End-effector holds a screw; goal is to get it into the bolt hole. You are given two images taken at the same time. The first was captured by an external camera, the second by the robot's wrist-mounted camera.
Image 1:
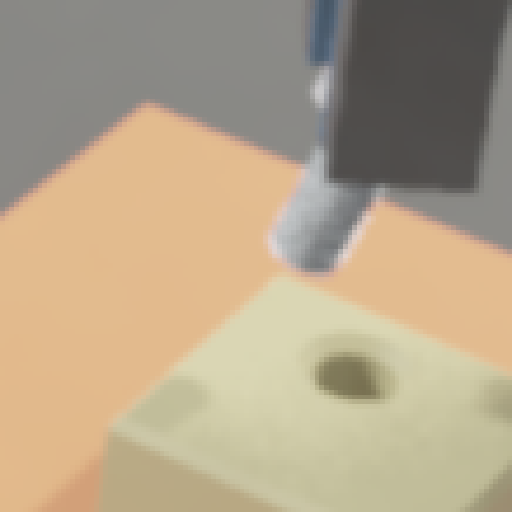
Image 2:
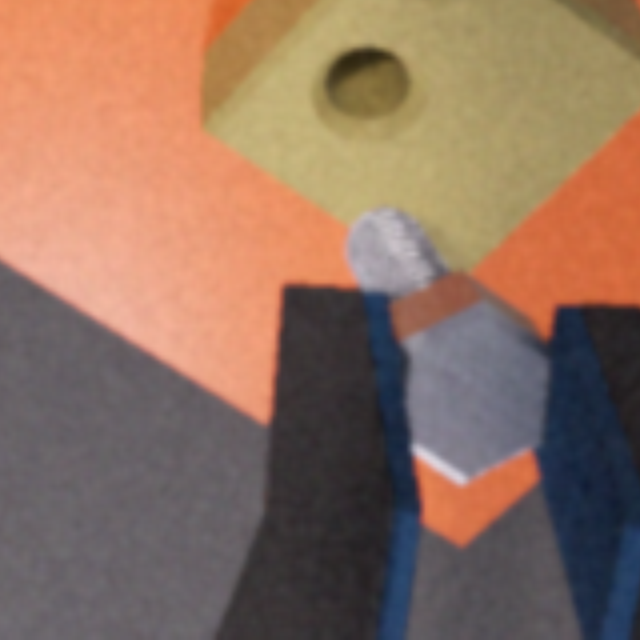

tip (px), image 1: (303,252)
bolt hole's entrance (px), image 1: (356,366)
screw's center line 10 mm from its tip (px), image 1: (335,196)
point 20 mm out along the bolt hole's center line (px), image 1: (375,236)
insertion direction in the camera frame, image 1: [-0.08, 0.89, 0.45]
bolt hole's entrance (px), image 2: (369,93)
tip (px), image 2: (384,245)
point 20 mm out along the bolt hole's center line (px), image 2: (389,198)
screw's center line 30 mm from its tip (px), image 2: (472,392)
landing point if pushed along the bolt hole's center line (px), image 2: (367,150)
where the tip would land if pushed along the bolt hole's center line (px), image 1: (288,364)
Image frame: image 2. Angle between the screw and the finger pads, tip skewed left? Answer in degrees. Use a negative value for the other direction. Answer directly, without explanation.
7.7
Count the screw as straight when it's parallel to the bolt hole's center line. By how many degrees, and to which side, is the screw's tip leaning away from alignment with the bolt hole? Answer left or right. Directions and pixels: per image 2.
11.4 degrees, left
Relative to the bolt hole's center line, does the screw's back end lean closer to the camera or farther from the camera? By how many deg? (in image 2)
closer, 14.0°
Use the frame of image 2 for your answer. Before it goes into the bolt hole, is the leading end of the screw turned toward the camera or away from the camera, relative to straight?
away
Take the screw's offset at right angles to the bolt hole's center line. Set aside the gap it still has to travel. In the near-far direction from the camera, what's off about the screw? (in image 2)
It's too far from the camera.
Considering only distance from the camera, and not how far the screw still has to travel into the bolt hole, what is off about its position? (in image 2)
It is too far from the camera
